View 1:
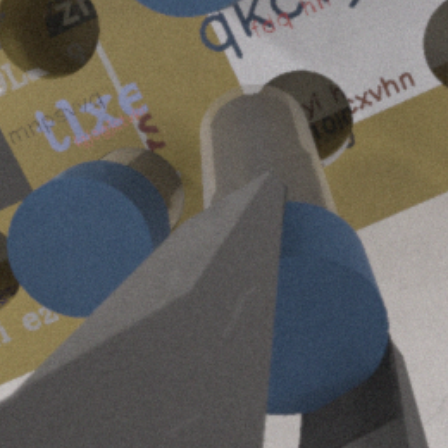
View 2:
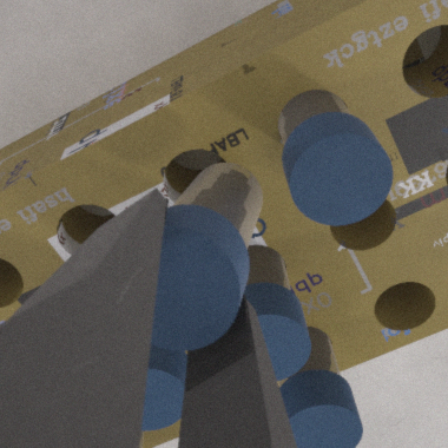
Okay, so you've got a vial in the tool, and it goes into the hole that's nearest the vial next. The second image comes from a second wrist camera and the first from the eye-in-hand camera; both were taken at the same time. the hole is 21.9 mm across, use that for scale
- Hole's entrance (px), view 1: [301, 121]
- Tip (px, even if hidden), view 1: [254, 132]
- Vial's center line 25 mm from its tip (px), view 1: [265, 191]
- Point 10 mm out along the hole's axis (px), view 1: [298, 129]
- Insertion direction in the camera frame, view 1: [0.02, -0.18, 0.98]
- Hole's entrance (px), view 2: [198, 180]
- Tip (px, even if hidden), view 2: [227, 196]
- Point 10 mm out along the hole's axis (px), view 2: [198, 196]
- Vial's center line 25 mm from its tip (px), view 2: [212, 222]
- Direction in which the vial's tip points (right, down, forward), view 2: [0.18, -0.22, 0.96]
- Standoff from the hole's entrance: 12 mm
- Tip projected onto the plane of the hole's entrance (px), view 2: [225, 178]
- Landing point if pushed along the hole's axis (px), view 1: [261, 122]

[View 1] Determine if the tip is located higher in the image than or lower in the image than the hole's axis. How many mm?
0 mm

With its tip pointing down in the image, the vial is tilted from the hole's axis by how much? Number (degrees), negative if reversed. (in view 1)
-14

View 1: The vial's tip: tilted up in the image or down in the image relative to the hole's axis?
Up

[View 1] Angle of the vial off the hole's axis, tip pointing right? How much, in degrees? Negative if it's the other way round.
-11

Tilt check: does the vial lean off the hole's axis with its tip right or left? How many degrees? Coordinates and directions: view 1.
11 degrees left

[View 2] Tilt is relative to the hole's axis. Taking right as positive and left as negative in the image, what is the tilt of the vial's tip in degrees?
11°

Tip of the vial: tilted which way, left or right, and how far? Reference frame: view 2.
11° to the right
